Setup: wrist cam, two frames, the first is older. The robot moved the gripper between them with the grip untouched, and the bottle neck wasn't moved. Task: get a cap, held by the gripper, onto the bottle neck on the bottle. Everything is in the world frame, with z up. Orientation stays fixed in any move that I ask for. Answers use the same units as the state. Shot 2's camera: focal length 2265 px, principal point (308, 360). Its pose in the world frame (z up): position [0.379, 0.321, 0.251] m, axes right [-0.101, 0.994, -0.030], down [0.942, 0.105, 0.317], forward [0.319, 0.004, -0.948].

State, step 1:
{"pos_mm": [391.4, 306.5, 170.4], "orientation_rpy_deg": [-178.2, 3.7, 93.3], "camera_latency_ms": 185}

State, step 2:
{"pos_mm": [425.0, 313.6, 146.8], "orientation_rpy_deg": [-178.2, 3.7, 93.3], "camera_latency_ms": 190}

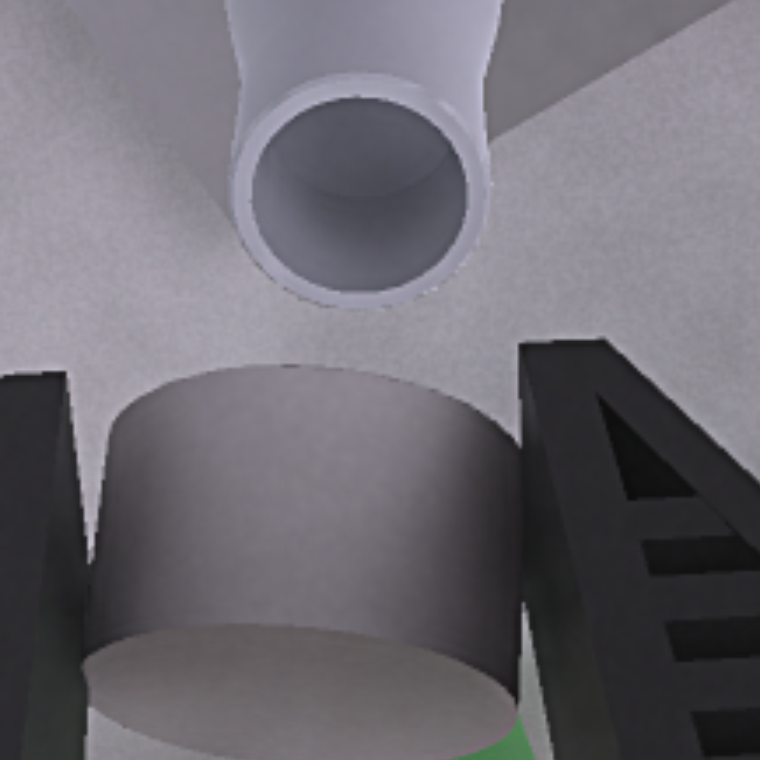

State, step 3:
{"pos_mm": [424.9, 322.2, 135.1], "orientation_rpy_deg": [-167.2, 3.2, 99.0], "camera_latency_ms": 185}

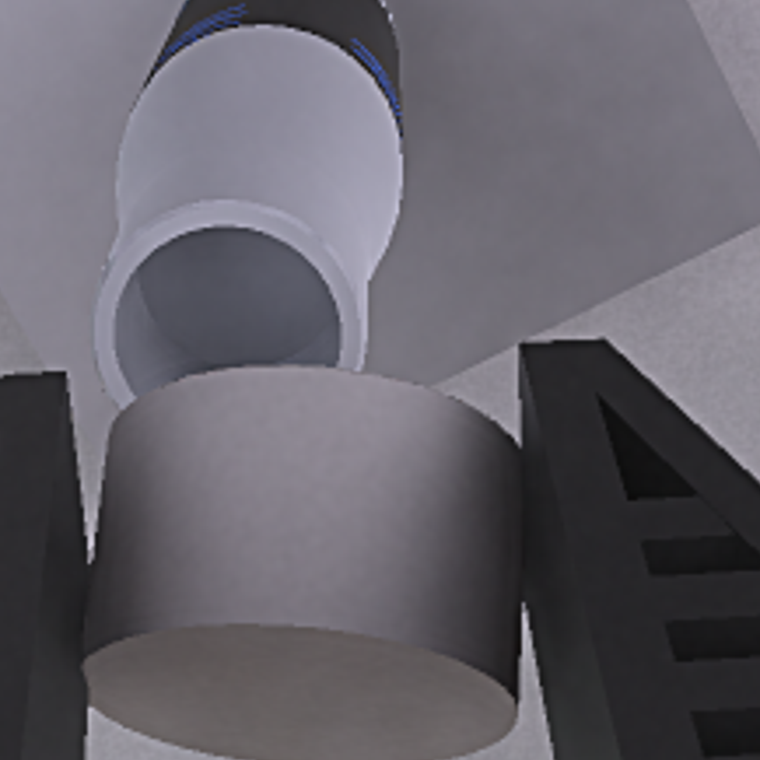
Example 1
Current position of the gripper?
[424.9, 322.2, 135.1]
